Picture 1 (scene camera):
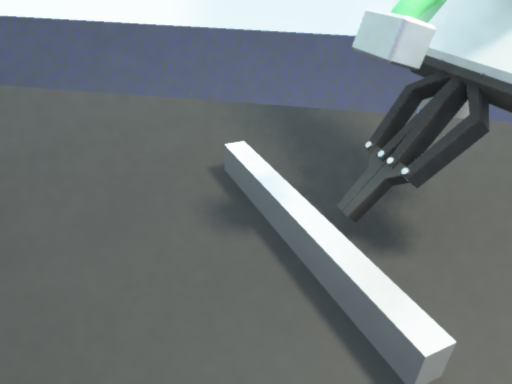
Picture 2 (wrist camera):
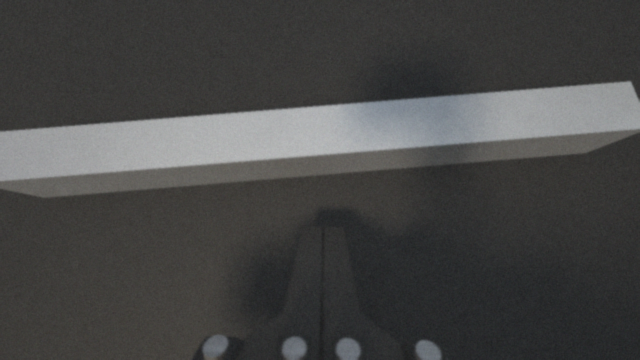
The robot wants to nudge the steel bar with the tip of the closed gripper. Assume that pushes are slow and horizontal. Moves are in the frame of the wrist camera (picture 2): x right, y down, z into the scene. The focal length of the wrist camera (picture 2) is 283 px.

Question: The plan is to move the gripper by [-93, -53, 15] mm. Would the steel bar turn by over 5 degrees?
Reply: Yes

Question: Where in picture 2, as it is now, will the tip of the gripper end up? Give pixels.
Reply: [92, 99]

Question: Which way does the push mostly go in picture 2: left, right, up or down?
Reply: left

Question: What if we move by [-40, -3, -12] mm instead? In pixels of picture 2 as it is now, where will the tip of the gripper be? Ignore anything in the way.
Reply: [192, 238]

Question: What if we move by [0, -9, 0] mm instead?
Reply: [323, 213]
